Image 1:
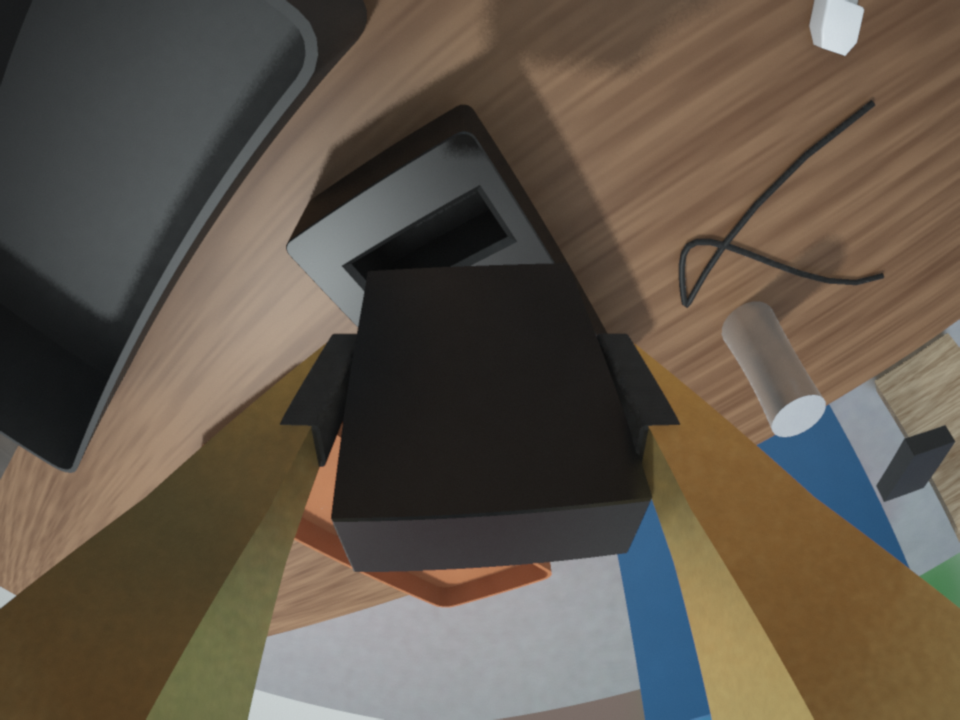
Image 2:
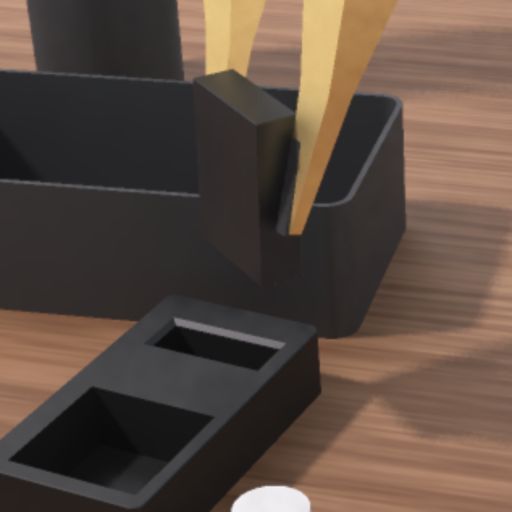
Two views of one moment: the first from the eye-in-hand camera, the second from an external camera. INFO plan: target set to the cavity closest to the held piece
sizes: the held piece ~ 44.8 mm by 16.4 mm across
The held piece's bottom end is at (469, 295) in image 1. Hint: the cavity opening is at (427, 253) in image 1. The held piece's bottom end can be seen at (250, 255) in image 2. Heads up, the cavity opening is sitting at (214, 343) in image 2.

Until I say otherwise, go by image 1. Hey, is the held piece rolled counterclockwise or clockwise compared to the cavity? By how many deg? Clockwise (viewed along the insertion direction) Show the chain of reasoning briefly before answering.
Across its leading end, its midline runs from (372, 300) to (564, 292)
Matched to the cavity, that would run from (391, 338) to (554, 250)
So it's rolled about 31° clockwise
=> 31° clockwise
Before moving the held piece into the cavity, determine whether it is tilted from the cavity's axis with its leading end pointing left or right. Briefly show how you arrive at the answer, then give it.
Leading end at (469, 295)
50 mm back along its center line: (486, 472)
If it were straight, that would be at (473, 477)
The difference has a component of 12.4 px right
At about 6.14 px/mm, that's 12.4 / 6.14 = 2.0 mm
Its back end leans asin(2.0 / 50) = 2° that way, so its leading end points left
=> left
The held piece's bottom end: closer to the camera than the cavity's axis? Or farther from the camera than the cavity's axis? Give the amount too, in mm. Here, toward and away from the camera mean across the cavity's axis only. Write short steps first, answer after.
Image 1: leading end at (469, 295), cavity at (427, 253)
Image 2: leading end at (250, 255), cavity at (214, 343)
Let g be the gap along the axis, d the offset away from image 1's camera, and s the offset to the right in image 1
s ≈ 11.4 mm
In image 1 it looks 8.9 mm out along the axis: 0.52 g + 0.85 d - 0.06 s = 8.9
In image 2 it looks 30.9 mm out along the axis: 0.86 g - 0.19 d - 0.47 s = 30.9
Solving: g = 39.3 mm, d = -12.8 mm
=> 12.8 mm closer
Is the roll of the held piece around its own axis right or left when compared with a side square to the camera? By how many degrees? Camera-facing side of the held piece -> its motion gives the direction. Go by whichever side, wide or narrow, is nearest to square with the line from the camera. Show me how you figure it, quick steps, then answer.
Across its leading end, its midline runs from (372, 300) to (564, 292)
Square to the camera, that would run from (373, 305) to (564, 286)
So it's rolled about 4° right
=> 4° right
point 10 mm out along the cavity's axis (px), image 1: (425, 271)
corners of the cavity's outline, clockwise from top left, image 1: (350, 267), (477, 193), (508, 239), (384, 305)
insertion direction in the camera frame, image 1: [-0.03, -0.68, 0.73]
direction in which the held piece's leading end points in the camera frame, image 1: [-0.07, -0.66, 0.75]
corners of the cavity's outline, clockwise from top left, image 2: (150, 342), (175, 320), (279, 344), (256, 367)
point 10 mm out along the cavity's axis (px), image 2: (212, 320)
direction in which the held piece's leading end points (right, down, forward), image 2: [-0.03, 0.80, 0.59]
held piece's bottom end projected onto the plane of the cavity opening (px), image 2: (258, 347)
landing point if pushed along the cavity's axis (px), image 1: (467, 217)
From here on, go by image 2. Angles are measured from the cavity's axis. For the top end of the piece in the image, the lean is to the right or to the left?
right
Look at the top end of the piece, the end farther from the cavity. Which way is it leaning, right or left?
Right
